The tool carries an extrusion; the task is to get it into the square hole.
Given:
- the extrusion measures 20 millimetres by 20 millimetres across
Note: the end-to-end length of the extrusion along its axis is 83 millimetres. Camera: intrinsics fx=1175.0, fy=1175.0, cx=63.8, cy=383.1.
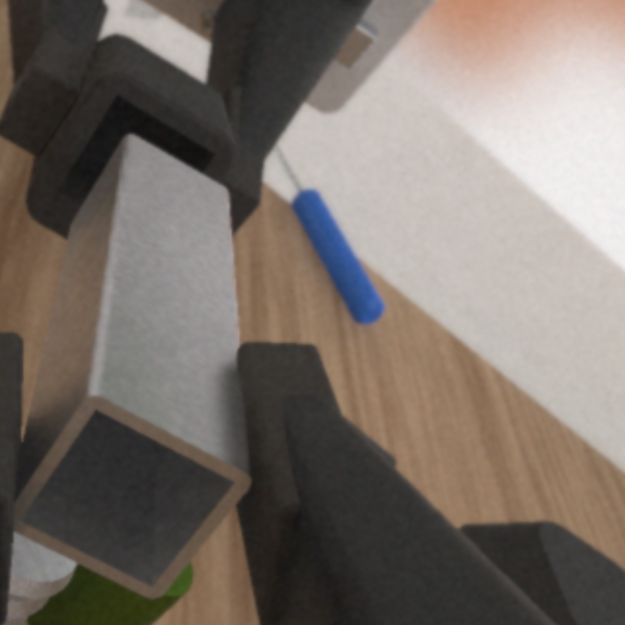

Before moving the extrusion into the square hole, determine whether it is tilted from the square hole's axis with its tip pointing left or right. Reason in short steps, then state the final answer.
Tip at [148, 210]
50 mm back along its center line: [137, 353]
If it were straight, that would be at [156, 351]
The difference has a component of 19.3 px left
At about 7.67 px/mm, that's 19.3 / 7.67 = 2.5 mm
Its back end leans asin(2.5 / 50) = 3° that way, so its tip points right
=> right
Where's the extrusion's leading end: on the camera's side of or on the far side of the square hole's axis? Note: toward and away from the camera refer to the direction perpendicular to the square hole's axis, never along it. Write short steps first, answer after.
Tip at [148, 210], square hole at [135, 172]
Gap along the axis ≈ 14.8 mm
Pushed straight in, it lands at [146, 180]
Its miss has a component of 8.2 px away from the camera
Scale that way ≈ 5.36 px/mm
Offset = 8.2 / 5.36 = 1.5 mm
=> far side
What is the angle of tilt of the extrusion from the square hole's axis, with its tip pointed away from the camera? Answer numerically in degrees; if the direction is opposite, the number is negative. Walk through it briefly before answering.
Tip at [148, 210]
50 mm back along its center line: [137, 353]
If it were straight, that would be at [156, 351]
The difference has a component of 1.4 px away from the camera
At about 6.74 px/mm, that's 1.4 / 6.74 = 0.2 mm
Its back end leans asin(0.2 / 50) = 0° that way
=> 0
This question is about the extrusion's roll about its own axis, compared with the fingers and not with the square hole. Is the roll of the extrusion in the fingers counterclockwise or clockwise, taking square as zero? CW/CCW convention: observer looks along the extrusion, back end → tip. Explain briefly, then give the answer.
Across its tip, its midline runs from [96, 181] to [199, 239]
Square in the fingers, that would run from [89, 206] to [208, 214]
So it's rolled about 27° clockwise
=> clockwise
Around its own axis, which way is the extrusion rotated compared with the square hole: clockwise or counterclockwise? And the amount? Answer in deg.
counterclockwise, 2°
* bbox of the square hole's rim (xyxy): [57, 94, 215, 245]
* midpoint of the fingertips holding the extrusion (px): [126, 395]
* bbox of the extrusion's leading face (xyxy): [67, 131, 231, 285]
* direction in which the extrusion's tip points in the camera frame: [0.09, -0.50, 0.86]
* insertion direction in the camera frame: [0.04, -0.50, 0.87]
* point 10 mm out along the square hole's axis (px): [136, 192]
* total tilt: 3°
